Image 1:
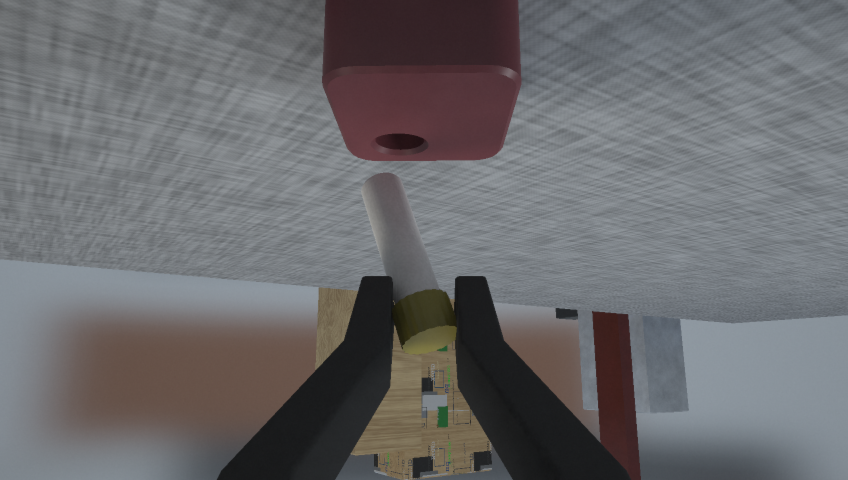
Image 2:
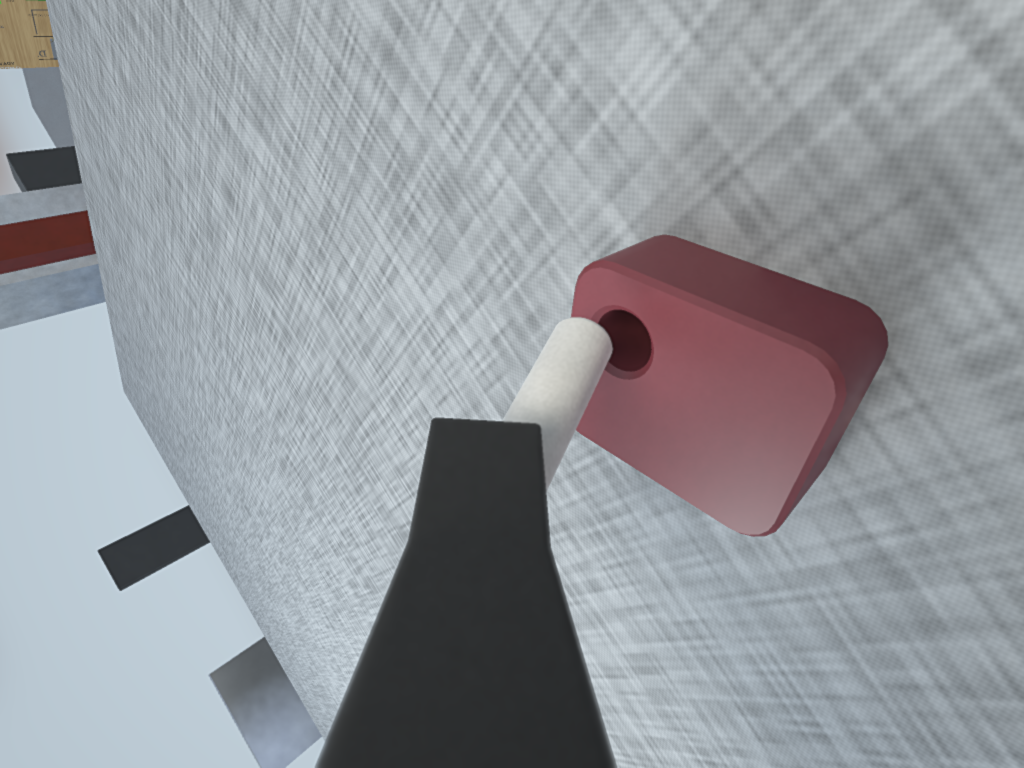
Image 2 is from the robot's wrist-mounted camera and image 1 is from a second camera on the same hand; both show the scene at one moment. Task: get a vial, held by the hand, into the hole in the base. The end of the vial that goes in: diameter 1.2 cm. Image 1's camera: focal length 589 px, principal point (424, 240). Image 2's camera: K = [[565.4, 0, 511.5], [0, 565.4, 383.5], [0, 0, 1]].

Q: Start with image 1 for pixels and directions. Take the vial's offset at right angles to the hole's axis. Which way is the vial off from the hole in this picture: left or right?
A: left
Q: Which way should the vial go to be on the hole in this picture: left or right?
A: right
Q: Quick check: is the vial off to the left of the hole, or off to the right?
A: It's off to the left.
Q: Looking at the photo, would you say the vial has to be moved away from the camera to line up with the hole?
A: No
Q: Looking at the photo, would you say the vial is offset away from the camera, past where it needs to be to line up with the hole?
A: Yes
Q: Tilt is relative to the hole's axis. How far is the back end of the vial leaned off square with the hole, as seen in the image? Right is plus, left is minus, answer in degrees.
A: 15.5°
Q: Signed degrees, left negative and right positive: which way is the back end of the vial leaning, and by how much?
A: +15.5°
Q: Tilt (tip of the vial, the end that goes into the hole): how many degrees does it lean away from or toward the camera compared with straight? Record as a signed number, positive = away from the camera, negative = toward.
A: 20.4°
